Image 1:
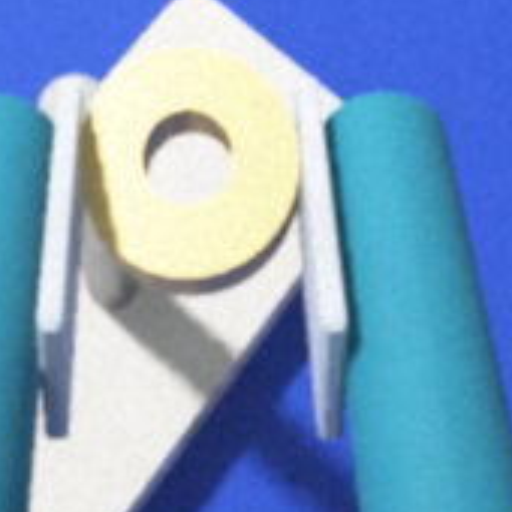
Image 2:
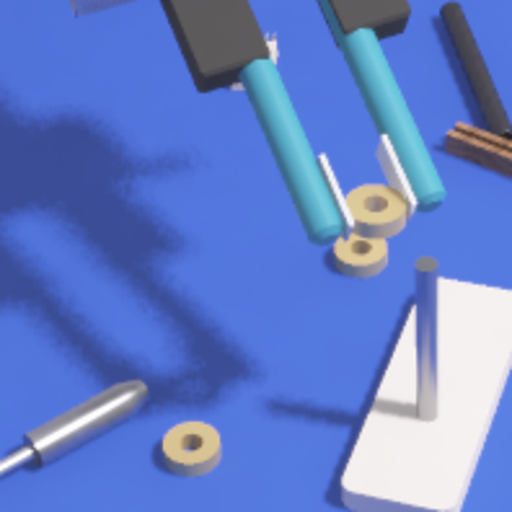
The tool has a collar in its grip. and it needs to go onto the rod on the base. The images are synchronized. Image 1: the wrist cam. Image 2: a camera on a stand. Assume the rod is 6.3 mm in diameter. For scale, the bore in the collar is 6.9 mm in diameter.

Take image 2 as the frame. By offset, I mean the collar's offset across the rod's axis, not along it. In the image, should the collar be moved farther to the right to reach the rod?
Yes
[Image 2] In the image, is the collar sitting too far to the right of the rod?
No
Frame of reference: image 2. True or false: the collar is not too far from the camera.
False
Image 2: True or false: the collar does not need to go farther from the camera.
True
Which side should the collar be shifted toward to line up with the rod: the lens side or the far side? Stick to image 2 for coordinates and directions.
the lens side
